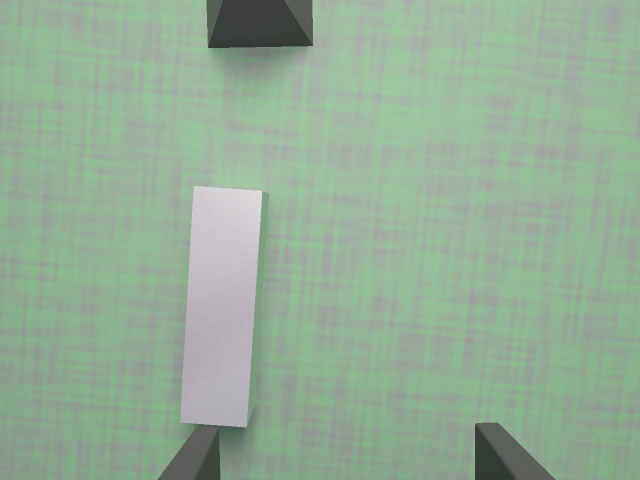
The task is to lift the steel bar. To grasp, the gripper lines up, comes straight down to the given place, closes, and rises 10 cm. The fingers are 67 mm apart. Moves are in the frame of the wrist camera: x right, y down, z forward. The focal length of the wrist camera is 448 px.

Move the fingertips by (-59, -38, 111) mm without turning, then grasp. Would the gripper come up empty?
Yes.
